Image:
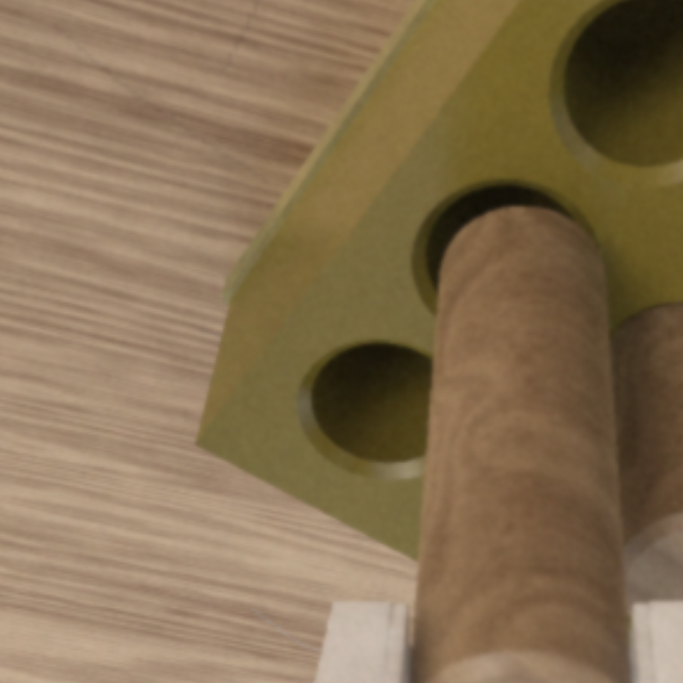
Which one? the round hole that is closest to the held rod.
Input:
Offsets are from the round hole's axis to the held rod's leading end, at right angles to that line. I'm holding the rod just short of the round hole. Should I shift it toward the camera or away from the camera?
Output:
I should shift it away from the camera.
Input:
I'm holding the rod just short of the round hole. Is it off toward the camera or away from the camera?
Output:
It's off toward the camera.
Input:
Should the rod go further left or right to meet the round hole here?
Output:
left
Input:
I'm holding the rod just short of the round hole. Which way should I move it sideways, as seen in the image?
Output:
Left.
